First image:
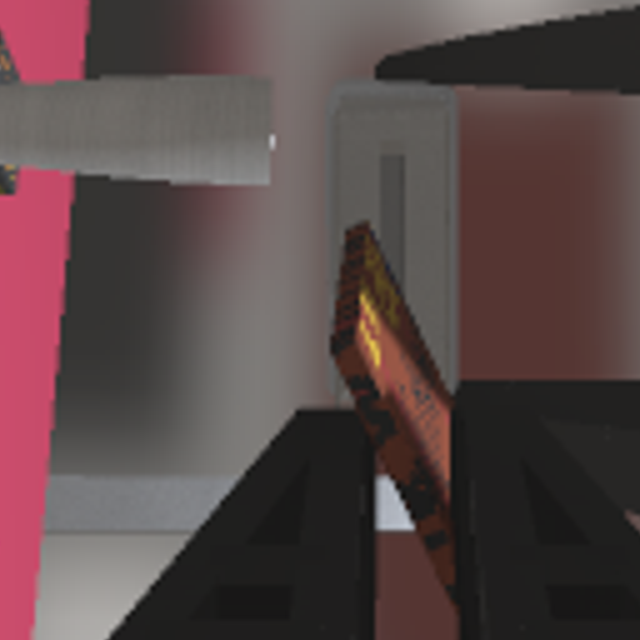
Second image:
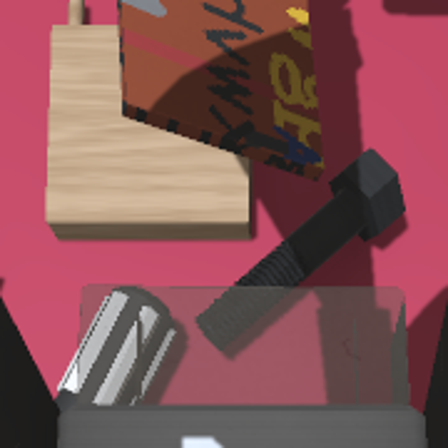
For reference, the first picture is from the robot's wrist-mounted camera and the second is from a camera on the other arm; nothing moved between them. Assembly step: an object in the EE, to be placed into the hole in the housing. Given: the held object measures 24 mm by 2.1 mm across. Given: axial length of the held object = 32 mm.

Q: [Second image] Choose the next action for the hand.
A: Tilt the object's tail end 4 deg to the right, pivoting on its leading end. Turn it 25 deg clockwise, as seen from its tail end. Shift the object 2.1 mm to the right and 1.7 mm away from the viewer. Then slide it straight in.

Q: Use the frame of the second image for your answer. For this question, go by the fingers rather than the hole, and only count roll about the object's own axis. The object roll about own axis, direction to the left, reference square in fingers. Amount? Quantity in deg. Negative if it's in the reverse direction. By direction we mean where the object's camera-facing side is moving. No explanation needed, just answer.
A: -25
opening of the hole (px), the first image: (391, 269)
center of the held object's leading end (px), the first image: (412, 341)
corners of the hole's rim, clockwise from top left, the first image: (379, 154), (404, 154), (404, 384), (379, 384)
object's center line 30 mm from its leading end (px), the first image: (417, 488)
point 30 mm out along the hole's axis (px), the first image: (391, 347)
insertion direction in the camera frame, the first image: [0.00, -0.03, 1.00]
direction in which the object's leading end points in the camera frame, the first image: [0.00, -0.10, 1.00]
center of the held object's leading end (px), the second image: (230, 145)
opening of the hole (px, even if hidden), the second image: (248, 319)
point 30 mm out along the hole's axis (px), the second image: (247, 94)
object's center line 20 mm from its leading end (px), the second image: (218, 3)
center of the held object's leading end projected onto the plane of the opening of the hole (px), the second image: (229, 309)
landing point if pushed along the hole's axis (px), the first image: (409, 288)

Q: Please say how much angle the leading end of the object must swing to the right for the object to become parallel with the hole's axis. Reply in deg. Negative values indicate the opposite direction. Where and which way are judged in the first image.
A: 0
